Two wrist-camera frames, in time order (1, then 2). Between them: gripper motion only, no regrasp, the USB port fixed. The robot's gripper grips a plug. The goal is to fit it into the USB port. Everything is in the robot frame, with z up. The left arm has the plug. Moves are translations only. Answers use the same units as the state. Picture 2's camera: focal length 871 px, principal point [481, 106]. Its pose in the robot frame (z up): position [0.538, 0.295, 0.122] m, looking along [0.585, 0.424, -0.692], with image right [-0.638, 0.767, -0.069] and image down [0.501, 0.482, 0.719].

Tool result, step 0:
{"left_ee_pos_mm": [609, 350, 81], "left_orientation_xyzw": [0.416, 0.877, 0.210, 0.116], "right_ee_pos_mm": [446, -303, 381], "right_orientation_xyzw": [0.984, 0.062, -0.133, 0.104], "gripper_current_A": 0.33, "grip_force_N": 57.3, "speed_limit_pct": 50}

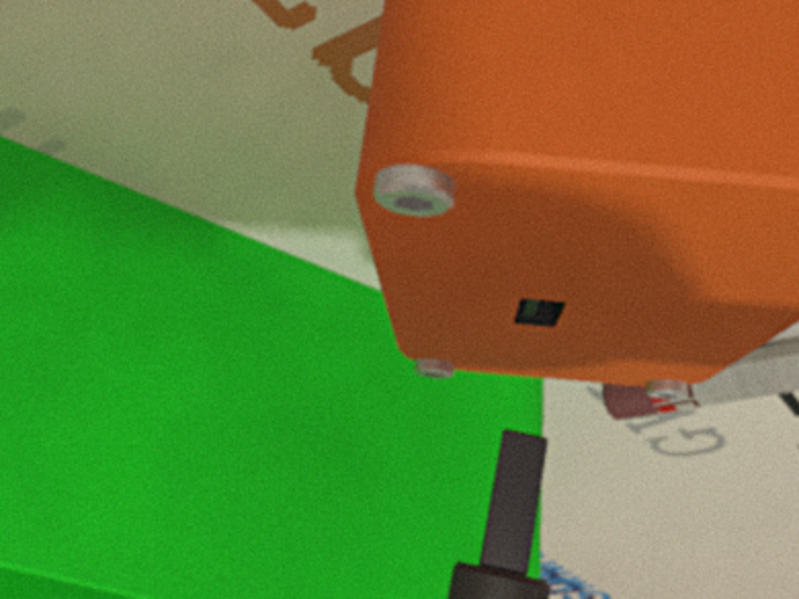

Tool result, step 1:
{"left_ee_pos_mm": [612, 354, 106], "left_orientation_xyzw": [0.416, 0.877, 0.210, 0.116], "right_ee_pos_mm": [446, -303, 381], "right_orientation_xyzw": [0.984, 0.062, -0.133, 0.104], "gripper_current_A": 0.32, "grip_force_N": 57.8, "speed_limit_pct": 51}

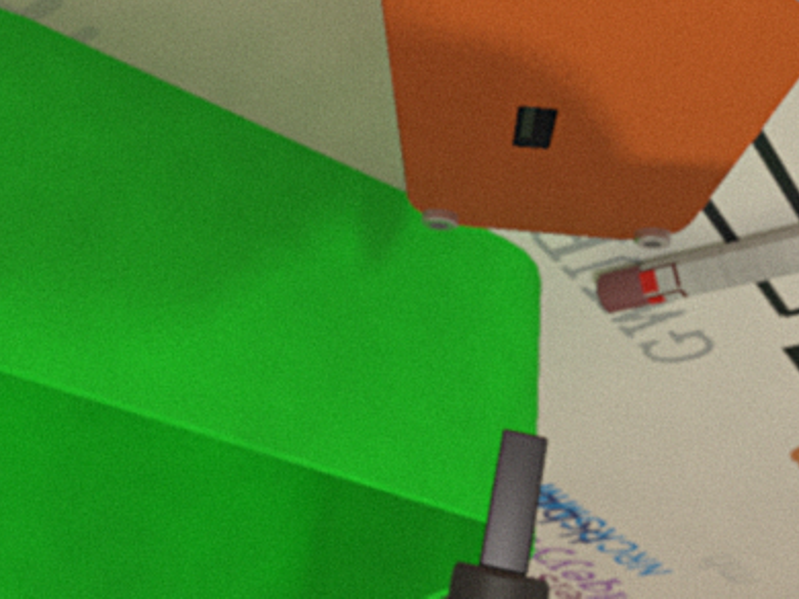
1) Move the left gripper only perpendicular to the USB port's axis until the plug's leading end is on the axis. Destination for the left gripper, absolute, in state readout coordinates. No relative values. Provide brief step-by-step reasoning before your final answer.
Now at [612, 354, 106]
Move by [7, 5, -3]
x: 612 + 7 = 619
y: 354 + 5 = 359
z: 106 - 3 = 103
So: [619, 359, 103]

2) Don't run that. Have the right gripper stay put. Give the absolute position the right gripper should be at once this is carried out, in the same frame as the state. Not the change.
[446, -303, 381]
